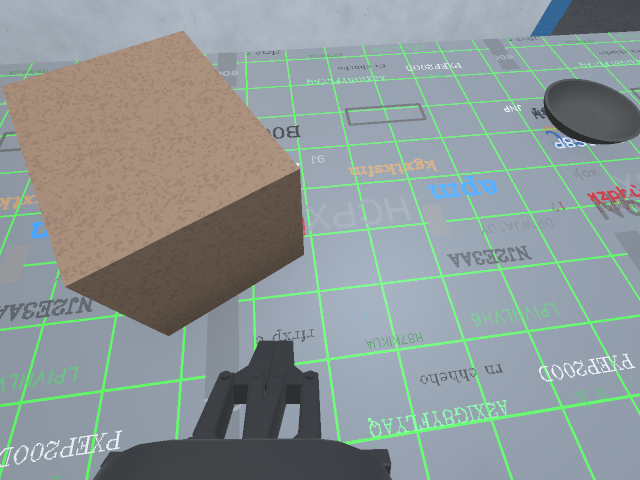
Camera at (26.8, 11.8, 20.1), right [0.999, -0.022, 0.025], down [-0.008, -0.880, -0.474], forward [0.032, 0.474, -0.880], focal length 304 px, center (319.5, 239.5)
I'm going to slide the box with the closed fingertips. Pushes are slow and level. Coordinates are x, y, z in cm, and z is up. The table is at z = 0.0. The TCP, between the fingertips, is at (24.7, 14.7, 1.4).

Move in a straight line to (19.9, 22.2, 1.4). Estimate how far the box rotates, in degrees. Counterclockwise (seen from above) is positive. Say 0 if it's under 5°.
0

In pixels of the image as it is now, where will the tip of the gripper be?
(211, 236)

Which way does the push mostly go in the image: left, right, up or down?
up

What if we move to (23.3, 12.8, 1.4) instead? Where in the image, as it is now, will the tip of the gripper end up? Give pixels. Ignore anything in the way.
(248, 385)
